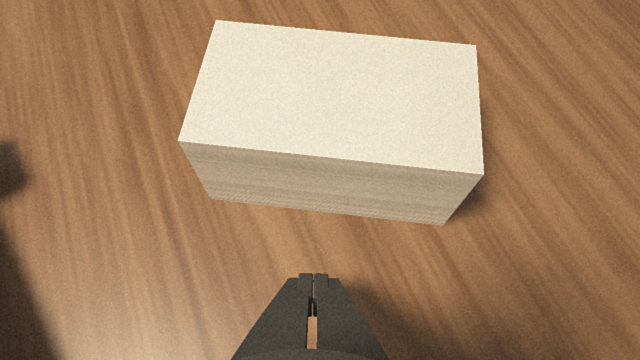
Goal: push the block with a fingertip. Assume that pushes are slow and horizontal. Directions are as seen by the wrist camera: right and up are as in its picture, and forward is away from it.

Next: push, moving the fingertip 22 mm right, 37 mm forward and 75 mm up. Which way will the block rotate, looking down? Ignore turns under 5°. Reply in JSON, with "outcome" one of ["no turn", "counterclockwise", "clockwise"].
{"outcome": "counterclockwise"}

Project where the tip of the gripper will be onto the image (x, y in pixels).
(362, 98)

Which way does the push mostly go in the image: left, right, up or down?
up
